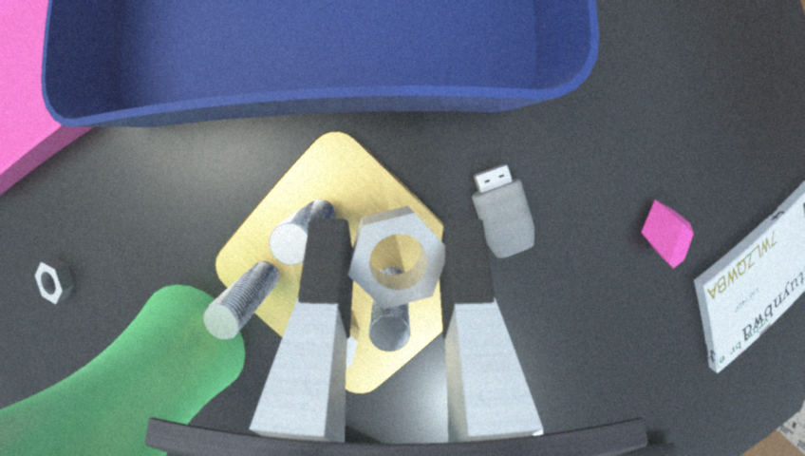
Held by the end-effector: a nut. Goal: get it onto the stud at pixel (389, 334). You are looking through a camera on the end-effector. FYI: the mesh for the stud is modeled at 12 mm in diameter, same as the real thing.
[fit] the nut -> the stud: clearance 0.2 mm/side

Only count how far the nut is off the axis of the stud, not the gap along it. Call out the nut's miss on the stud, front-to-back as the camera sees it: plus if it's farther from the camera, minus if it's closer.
-26.0 mm
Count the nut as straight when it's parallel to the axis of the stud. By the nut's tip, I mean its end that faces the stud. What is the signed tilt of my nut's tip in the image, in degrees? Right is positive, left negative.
-6°
